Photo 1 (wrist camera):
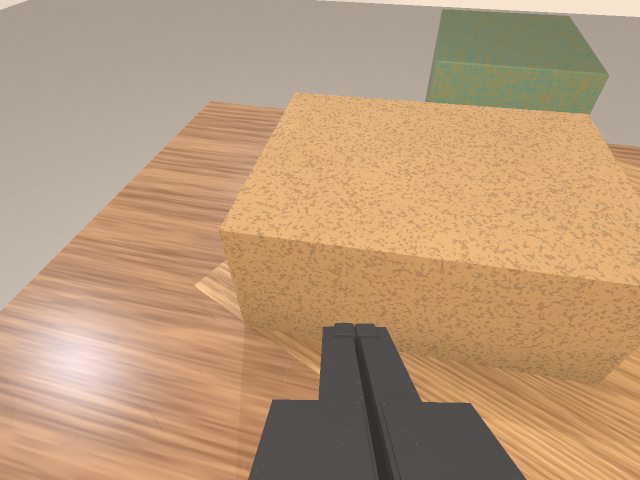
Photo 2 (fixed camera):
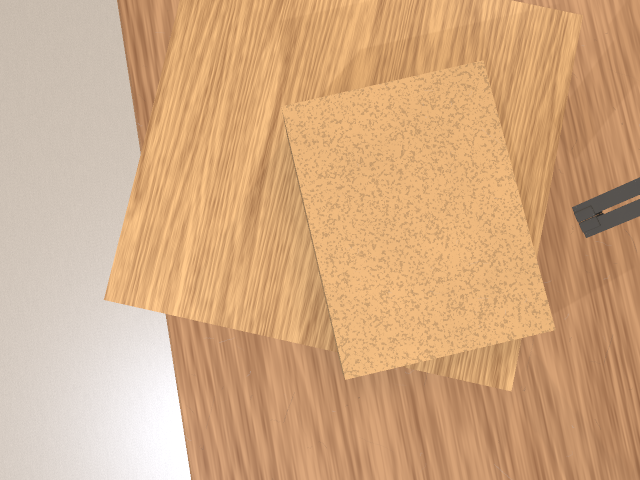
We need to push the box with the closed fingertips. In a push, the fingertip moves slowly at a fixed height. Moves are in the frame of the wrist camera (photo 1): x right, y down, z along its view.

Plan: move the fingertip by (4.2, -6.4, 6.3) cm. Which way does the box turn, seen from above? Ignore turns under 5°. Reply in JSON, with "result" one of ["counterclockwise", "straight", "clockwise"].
{"result": "straight"}

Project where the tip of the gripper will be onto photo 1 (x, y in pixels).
(418, 201)

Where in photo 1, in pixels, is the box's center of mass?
(422, 216)

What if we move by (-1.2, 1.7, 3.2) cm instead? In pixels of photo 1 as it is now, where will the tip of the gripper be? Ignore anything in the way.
(323, 362)

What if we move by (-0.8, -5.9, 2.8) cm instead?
(332, 203)
